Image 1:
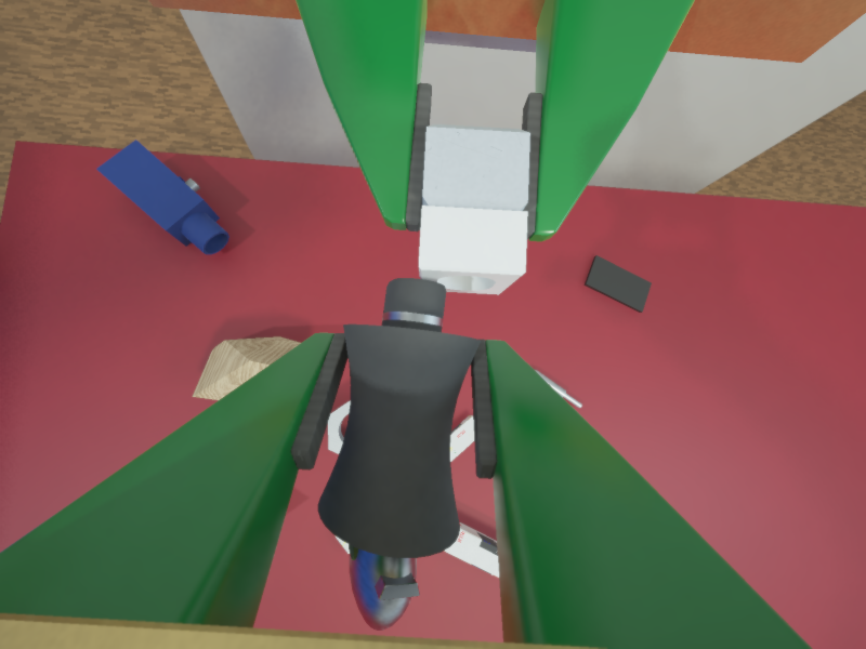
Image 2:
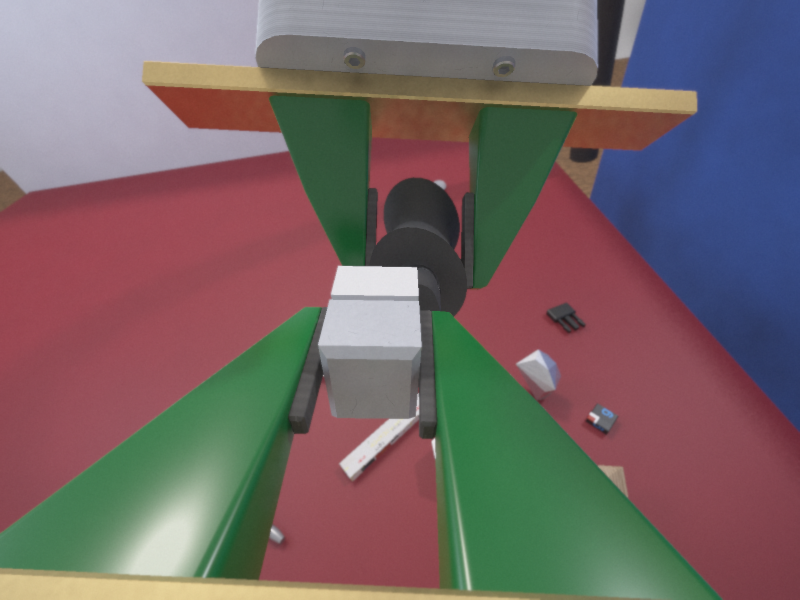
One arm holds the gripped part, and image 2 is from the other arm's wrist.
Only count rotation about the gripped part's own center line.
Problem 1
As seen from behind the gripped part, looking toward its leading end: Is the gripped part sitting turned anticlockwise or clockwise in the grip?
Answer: Clockwise
